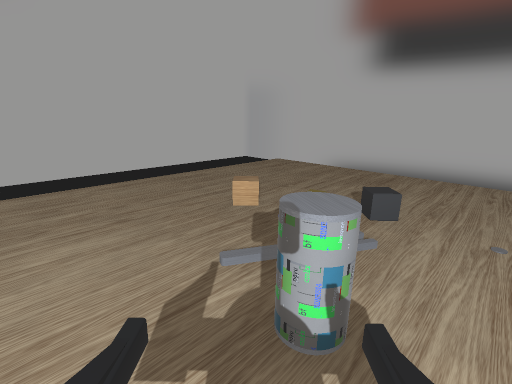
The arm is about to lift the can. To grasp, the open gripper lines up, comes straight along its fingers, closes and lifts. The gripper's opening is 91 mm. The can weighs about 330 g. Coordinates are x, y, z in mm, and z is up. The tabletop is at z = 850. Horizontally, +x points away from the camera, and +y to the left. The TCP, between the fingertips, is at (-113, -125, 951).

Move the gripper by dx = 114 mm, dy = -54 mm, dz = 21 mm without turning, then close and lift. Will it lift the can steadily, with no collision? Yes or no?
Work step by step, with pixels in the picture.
Open fingertips: (266, 204) and (380, 206)
Their height above the table: 122 mm
Way in: clear.
The fingers overlap it by 25 mm from their tips.
Width at the pads: 63 mm
Once gripped, the pads press on it about 15° from head-on.
Weight: about 330 g
Center of mass: (314, 268)
The pads can hold that.
Answer: Yes
